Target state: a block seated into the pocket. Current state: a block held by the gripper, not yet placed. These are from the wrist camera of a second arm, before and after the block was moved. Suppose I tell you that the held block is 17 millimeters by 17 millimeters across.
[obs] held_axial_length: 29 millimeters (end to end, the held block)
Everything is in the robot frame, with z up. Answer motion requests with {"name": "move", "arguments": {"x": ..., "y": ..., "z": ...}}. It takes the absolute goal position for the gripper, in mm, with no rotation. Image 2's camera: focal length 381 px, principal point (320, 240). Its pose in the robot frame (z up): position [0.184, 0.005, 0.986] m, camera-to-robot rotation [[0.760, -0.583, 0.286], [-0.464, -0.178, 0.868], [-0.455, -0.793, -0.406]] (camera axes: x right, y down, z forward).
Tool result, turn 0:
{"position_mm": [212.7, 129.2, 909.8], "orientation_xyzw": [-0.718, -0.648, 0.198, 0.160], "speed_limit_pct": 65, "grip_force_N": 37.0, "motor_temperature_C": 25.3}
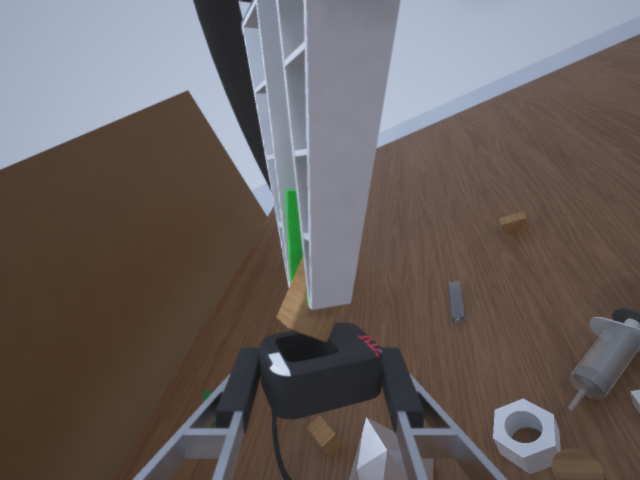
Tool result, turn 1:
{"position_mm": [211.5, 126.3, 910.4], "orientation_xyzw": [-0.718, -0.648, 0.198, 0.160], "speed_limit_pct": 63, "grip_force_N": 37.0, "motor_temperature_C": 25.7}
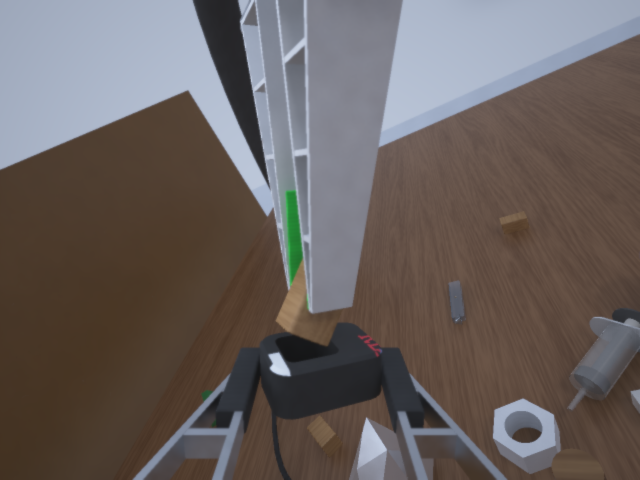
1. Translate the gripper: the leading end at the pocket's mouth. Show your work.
Now at [211.5, 126.3, 910.4]
Move by [-0.8, -0.2, -5.4]
x: 211.5 - 0.8 = 210.7
y: 126.3 - 0.2 = 126.1
z: 910.4 - 5.4 = 905.0
So: {"name": "move", "arguments": {"x": 210.7, "y": 126.1, "z": 905.0}}
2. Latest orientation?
[-0.718, -0.648, 0.198, 0.160]
